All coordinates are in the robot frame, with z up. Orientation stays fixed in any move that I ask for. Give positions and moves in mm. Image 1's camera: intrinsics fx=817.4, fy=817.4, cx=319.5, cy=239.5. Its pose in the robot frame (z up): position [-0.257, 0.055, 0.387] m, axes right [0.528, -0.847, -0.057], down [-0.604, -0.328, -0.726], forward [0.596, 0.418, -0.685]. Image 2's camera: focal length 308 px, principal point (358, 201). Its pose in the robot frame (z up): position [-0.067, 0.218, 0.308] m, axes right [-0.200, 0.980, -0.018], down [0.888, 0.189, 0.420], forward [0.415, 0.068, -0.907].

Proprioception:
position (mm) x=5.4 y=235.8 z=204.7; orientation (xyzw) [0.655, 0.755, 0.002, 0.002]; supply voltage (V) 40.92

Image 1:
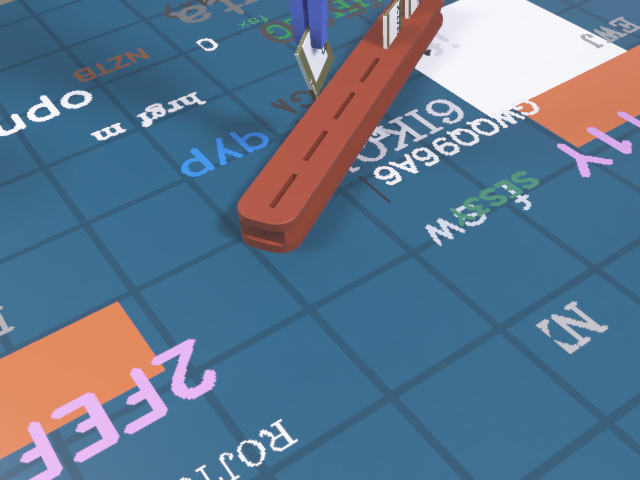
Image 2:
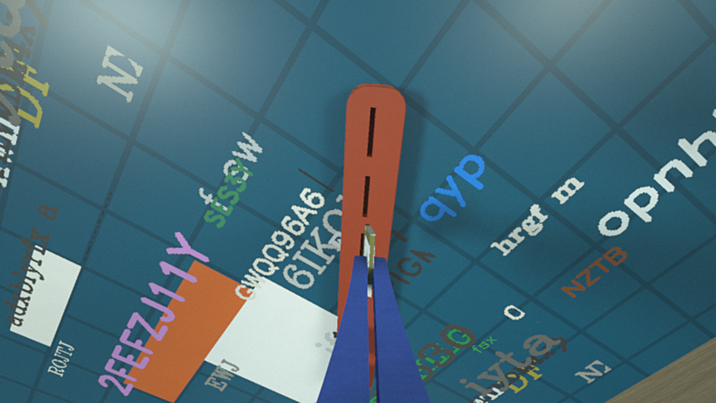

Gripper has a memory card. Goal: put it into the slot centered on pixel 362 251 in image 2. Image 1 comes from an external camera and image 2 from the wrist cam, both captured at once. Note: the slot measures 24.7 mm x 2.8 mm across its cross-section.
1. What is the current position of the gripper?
x=5.4 y=235.8 z=204.7
